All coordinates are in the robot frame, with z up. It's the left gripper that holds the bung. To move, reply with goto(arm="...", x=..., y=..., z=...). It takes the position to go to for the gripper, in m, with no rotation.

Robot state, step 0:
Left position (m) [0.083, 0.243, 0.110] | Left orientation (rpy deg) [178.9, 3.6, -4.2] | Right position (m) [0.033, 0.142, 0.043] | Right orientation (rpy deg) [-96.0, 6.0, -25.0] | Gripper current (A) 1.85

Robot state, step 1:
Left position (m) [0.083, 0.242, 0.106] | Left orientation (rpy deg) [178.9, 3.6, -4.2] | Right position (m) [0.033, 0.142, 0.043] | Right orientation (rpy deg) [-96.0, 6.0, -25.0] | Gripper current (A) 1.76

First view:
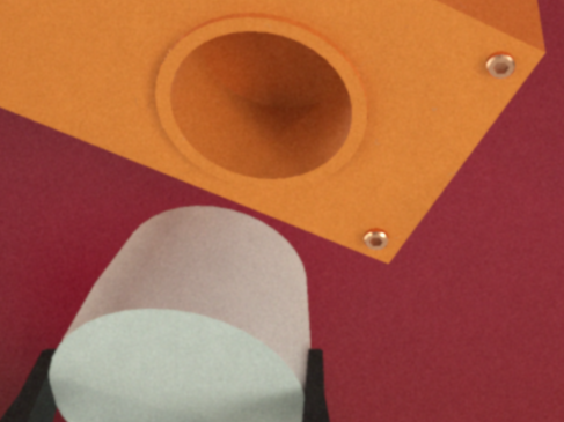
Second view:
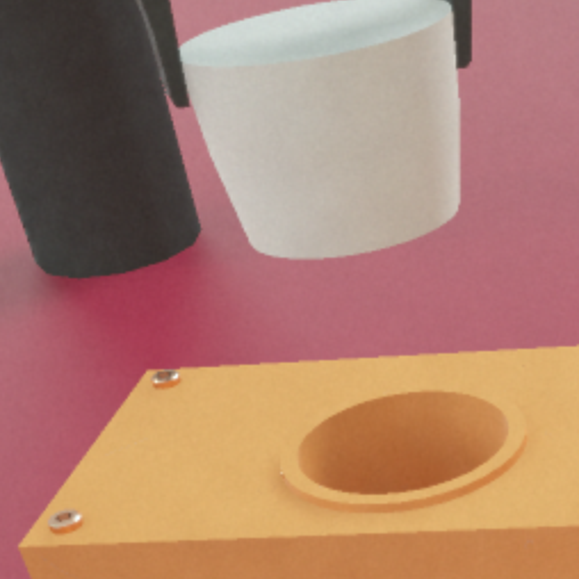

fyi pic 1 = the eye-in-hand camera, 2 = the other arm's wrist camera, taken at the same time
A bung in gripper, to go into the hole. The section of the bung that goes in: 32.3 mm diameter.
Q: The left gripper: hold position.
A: goto(arm="left", x=0.083, y=0.242, z=0.106)

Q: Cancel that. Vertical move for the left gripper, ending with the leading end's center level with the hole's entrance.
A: goto(arm="left", x=0.083, y=0.242, z=0.071)

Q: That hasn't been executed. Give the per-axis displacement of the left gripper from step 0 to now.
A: [0.000, -0.001, -0.004]
